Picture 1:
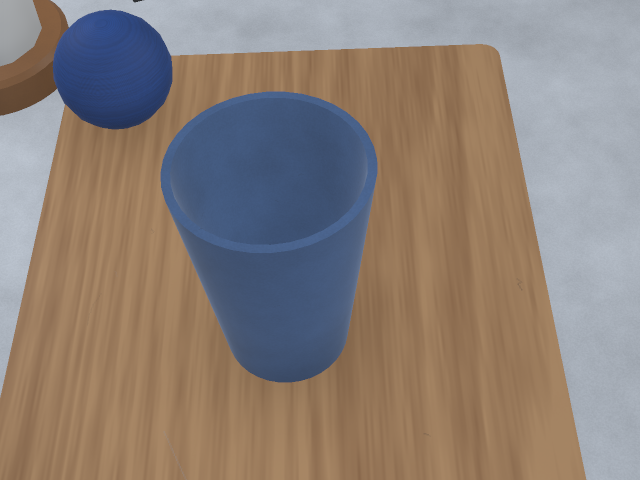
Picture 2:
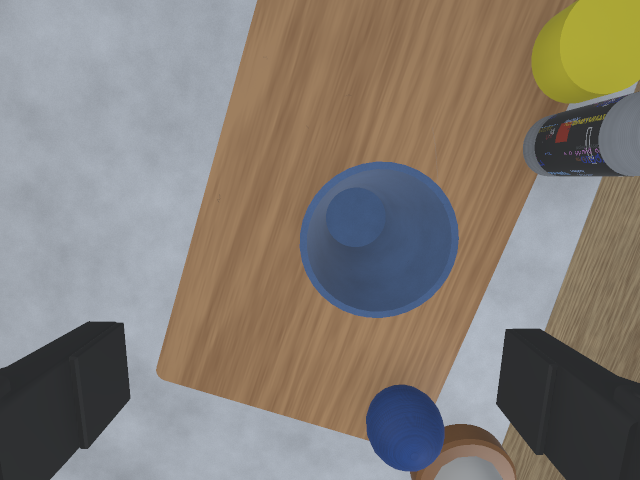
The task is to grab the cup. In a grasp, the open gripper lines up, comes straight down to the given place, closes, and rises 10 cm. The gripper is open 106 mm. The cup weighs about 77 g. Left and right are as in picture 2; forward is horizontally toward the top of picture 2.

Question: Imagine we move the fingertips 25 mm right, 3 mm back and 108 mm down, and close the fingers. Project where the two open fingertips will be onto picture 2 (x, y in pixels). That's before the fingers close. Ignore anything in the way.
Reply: (270, 269) and (446, 273)

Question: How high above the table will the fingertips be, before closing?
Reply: 76 mm

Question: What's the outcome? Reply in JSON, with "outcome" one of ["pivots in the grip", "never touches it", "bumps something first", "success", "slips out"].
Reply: {"outcome": "success"}
